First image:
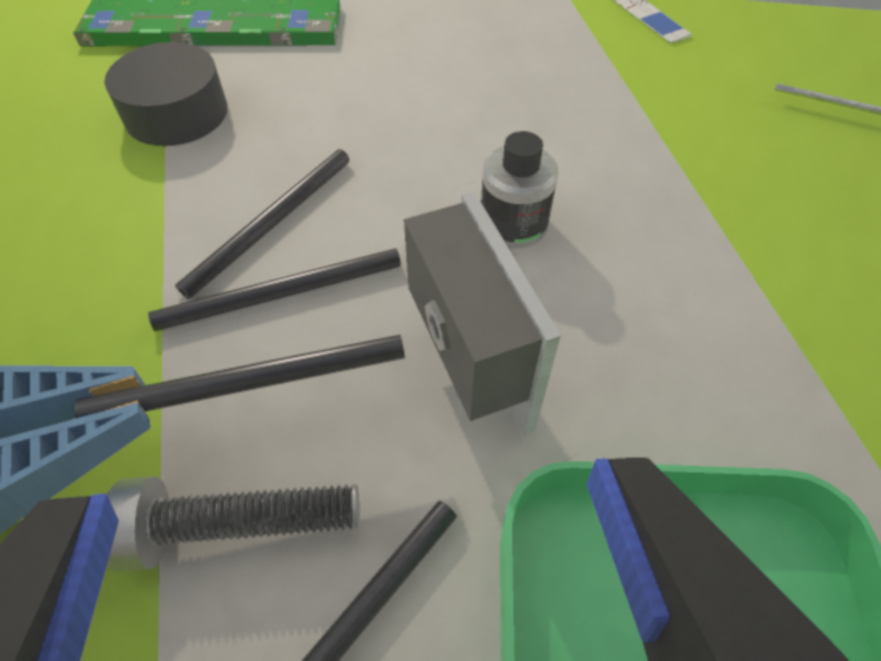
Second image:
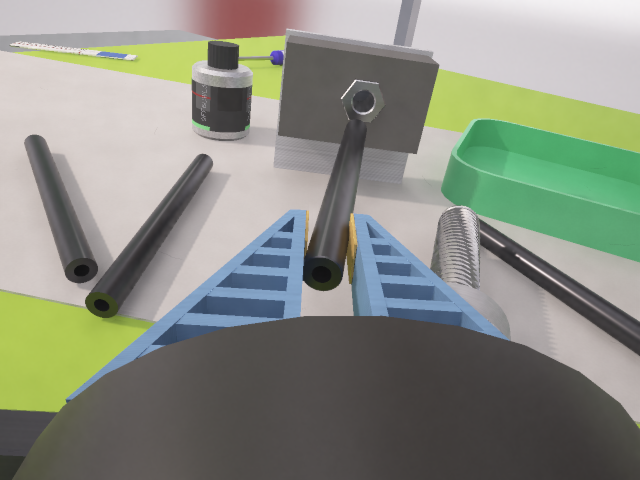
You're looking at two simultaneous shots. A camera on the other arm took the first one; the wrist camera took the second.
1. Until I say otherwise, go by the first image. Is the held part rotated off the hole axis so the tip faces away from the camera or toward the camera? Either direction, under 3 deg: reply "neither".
Toward
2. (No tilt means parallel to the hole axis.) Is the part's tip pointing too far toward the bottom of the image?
Yes
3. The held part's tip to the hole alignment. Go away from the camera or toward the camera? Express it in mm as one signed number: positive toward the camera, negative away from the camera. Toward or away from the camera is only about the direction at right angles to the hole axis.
9
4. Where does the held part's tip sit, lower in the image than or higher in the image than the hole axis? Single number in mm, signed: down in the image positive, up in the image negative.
3
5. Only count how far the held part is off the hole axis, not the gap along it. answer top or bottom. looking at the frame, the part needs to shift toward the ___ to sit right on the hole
top
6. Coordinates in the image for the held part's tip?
x=402, y=346
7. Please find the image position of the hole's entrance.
x=434, y=327
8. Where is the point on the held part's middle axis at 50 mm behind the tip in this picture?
x=264, y=374
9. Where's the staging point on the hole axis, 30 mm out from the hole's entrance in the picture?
x=353, y=353
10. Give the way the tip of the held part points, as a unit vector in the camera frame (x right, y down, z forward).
[0.97, -0.19, 0.15]
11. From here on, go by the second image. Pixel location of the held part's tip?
x=356, y=129
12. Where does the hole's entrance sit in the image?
x=363, y=102
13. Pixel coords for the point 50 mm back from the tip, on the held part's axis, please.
x=346, y=171
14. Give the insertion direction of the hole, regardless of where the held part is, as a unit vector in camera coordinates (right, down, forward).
[0.00, -0.51, 0.86]
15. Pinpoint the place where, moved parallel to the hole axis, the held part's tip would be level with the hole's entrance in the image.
x=354, y=122
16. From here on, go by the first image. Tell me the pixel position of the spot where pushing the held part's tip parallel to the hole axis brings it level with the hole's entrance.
x=432, y=336
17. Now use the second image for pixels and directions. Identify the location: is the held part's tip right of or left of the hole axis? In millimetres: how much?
Left, 6 mm
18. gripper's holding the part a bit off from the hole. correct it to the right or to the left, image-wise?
to the right
